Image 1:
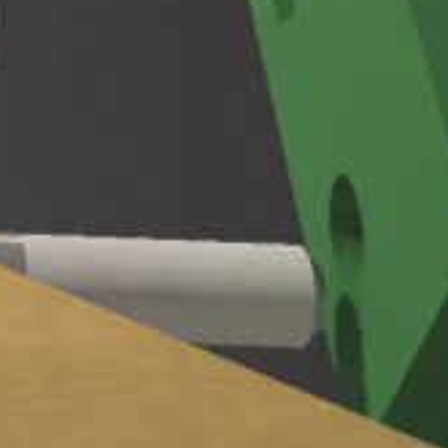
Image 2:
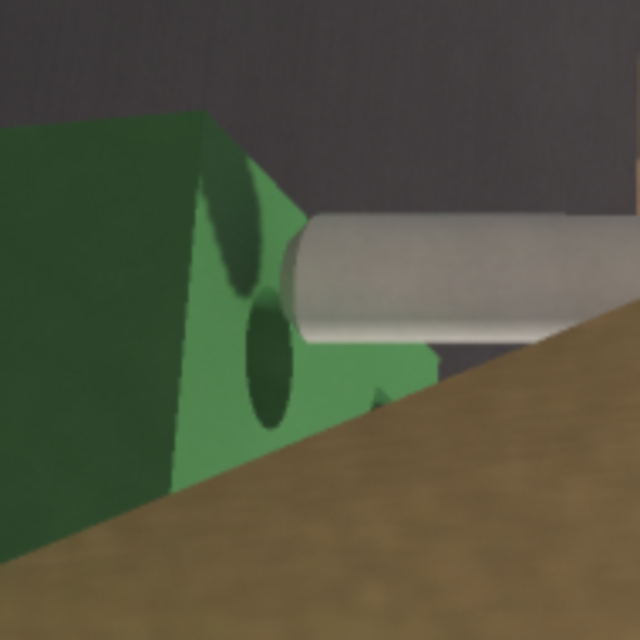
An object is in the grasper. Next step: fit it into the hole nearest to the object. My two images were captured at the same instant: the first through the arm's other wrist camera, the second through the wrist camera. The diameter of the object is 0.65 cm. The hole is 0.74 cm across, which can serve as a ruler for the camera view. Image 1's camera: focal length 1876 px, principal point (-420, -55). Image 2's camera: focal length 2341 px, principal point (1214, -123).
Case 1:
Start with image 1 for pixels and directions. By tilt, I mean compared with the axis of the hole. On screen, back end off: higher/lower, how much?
Higher, 4°
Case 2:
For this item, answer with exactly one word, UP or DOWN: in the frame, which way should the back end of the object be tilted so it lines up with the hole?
DOWN
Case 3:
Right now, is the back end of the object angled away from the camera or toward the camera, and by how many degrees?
Toward the camera, 4 degrees
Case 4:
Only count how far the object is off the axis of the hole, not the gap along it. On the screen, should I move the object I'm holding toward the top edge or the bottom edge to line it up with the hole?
top
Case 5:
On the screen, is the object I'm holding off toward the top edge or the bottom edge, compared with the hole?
bottom
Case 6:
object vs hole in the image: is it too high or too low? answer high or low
low
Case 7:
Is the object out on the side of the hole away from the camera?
Yes
